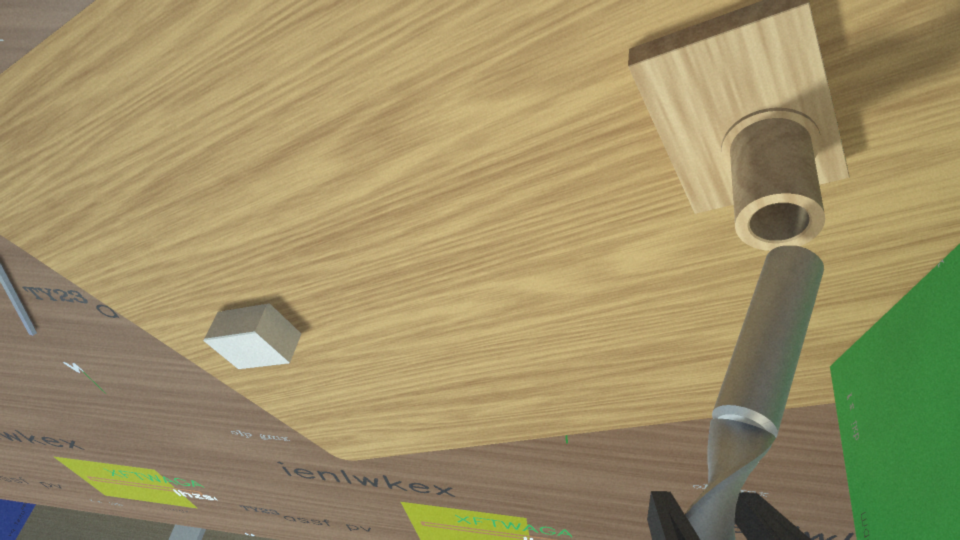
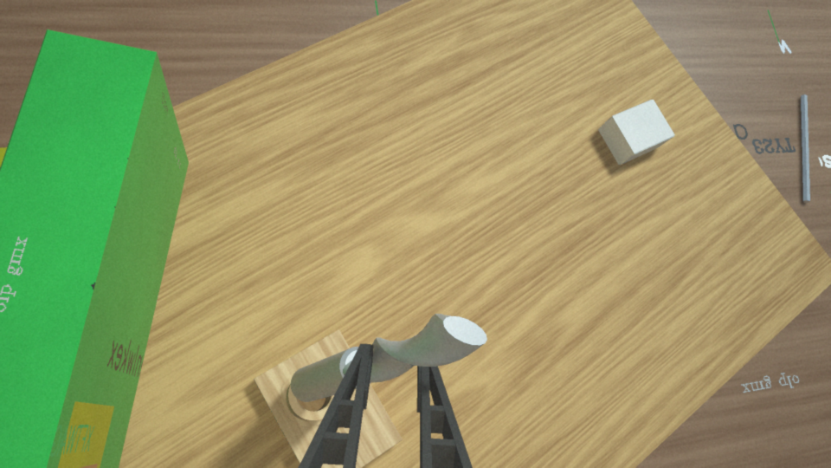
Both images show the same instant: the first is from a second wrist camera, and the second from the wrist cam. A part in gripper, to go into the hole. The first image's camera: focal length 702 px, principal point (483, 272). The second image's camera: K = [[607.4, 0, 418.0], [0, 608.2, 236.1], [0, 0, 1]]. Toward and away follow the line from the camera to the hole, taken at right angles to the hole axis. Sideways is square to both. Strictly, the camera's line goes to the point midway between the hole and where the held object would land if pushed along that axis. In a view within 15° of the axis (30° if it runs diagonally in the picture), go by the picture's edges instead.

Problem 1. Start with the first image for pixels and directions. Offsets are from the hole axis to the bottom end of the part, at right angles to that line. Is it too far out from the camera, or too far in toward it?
Too far out from the camera, 3.8 mm.

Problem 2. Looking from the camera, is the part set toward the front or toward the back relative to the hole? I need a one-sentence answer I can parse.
It is set toward the back.
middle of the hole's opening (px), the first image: (779, 223)
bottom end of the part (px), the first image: (795, 260)
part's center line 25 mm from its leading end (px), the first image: (766, 352)
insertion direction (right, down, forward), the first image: [0.17, -0.77, 0.61]
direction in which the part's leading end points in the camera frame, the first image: [0.45, -0.73, 0.51]
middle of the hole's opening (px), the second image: (314, 393)
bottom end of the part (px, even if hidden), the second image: (305, 384)
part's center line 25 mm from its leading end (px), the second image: (335, 374)
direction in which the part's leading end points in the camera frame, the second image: [-0.51, 0.32, 0.80]
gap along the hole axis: 7.8 mm
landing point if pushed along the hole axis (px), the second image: (304, 386)
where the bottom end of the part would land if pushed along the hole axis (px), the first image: (792, 233)

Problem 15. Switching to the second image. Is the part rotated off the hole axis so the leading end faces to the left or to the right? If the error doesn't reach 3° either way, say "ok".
left

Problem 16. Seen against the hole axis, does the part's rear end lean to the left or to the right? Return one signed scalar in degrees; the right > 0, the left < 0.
17.1

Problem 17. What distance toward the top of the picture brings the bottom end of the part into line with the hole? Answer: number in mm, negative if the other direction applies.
-2.5

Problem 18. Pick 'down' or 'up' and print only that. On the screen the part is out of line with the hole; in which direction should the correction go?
down

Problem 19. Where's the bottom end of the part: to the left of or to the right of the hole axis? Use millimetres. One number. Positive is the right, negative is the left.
-3.7
